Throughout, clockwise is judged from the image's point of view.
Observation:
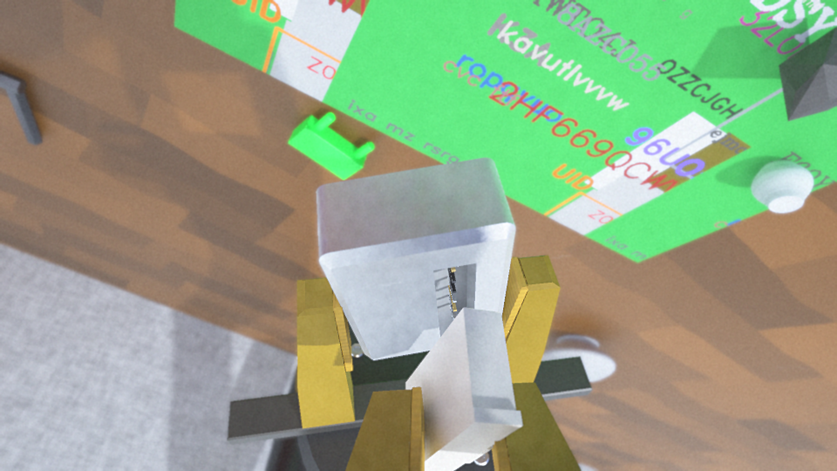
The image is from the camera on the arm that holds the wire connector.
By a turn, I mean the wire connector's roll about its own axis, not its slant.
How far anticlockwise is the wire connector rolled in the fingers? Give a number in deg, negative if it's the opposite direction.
-22.4
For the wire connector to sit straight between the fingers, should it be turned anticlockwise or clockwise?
Anticlockwise
